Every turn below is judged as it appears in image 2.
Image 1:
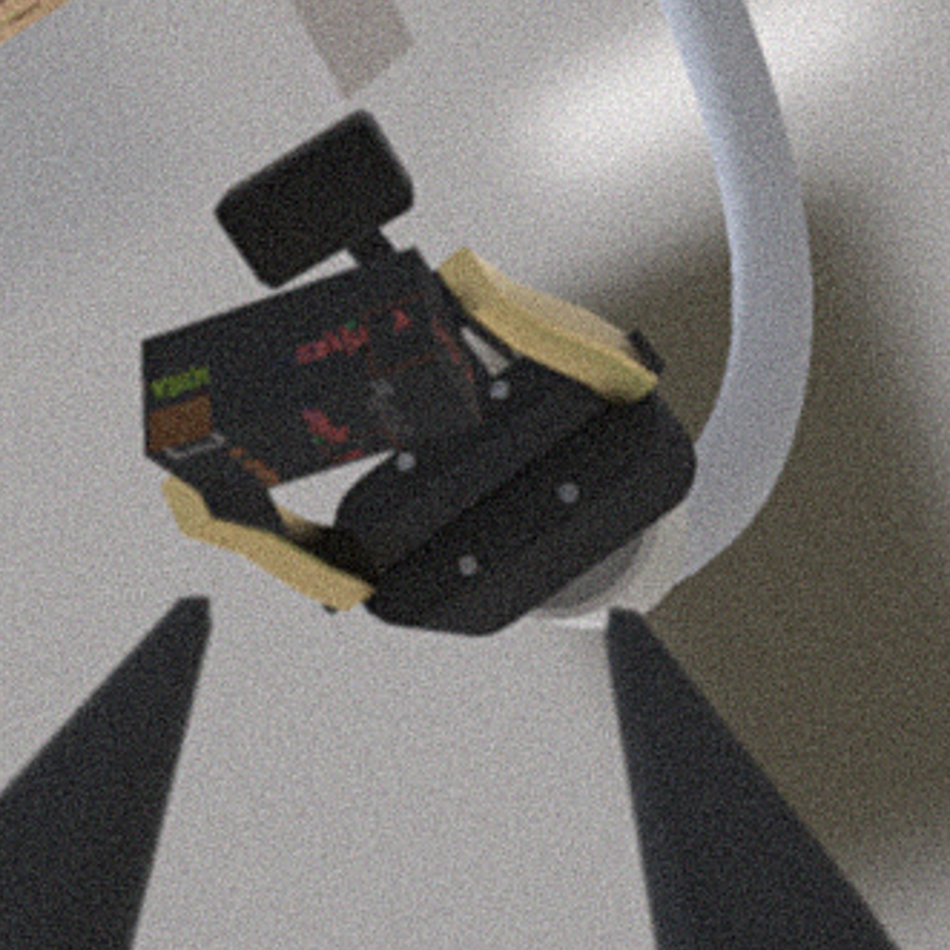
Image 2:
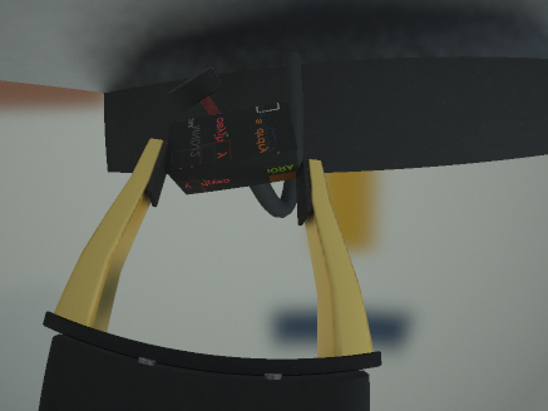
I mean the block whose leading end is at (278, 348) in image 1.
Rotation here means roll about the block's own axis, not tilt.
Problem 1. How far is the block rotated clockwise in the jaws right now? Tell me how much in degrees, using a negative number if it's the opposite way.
-17
